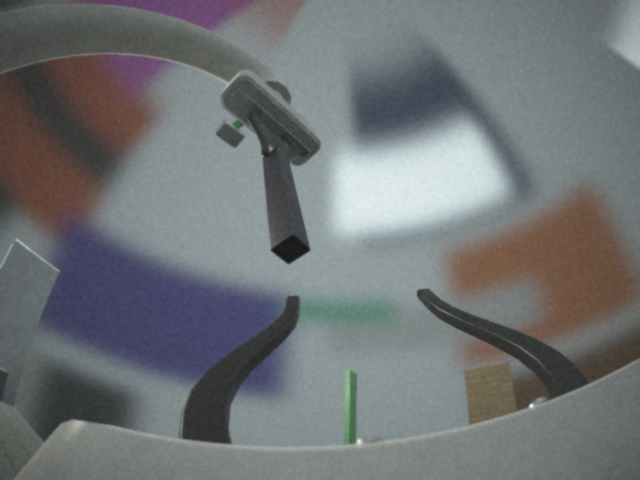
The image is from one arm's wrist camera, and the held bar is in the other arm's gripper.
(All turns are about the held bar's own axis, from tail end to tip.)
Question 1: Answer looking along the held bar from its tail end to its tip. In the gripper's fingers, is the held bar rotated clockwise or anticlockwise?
anticlockwise

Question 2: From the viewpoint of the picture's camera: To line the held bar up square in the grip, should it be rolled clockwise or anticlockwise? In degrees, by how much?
anticlockwise, 7 degrees

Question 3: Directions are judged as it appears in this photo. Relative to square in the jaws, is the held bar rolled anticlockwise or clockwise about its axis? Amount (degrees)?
clockwise, 7 degrees
